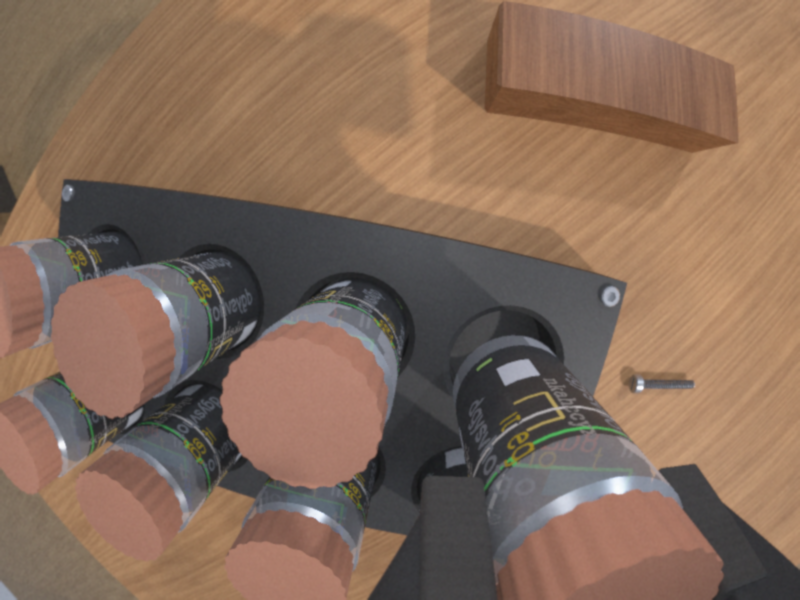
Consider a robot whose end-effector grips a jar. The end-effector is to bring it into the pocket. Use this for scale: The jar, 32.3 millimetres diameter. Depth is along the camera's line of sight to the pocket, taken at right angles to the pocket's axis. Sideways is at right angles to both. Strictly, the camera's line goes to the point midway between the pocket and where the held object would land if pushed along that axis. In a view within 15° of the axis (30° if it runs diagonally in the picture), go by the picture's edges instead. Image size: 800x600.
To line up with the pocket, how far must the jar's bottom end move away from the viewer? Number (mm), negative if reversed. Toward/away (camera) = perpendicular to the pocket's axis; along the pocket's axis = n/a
-2
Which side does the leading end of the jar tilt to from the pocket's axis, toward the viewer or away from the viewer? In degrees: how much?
Toward, 2°
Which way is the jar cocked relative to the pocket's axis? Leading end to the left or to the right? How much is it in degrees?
Left, 1°
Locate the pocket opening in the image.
[505, 366]
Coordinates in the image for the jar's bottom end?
[507, 386]
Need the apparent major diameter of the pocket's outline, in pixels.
111 px
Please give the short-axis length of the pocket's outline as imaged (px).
101 px
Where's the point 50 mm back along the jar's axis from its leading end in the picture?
[561, 495]
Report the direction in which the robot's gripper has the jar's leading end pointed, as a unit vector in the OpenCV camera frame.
[0.03, -0.21, 0.98]
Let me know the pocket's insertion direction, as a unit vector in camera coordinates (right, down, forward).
[0.06, -0.18, 0.98]
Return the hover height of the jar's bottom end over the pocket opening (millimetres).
11 mm
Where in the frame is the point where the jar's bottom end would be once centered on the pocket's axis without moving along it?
[512, 379]
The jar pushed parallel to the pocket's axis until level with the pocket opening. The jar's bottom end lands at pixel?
[501, 373]
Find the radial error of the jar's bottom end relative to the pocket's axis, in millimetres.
3 mm
